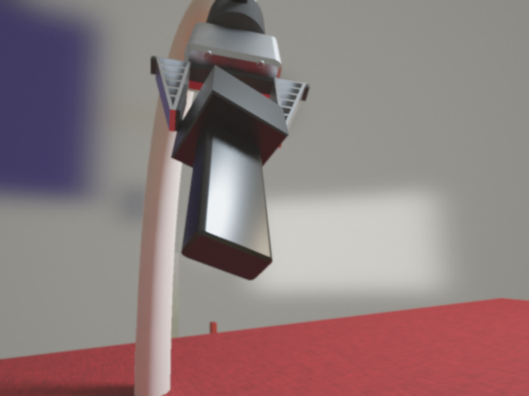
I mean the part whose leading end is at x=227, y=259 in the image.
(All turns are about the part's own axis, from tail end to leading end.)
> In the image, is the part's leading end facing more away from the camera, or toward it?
toward
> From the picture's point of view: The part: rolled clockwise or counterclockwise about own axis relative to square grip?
clockwise
